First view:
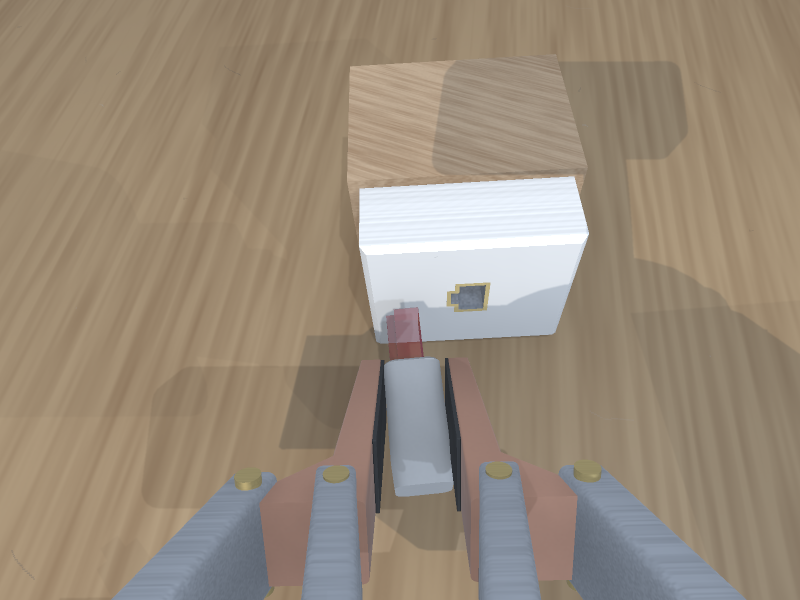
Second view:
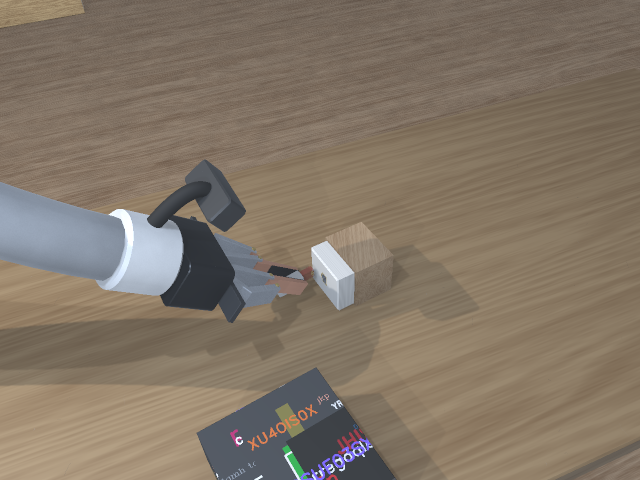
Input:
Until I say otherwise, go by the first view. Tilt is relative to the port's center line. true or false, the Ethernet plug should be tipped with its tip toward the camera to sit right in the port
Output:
false
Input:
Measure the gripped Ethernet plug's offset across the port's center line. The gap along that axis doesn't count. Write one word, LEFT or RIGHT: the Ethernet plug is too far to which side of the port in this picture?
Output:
LEFT
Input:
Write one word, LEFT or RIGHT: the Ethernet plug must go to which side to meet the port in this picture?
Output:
RIGHT
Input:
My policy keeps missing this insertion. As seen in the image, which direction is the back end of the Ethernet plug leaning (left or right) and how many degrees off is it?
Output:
Right, 2.9 degrees
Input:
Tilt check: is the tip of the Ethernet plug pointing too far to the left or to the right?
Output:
left
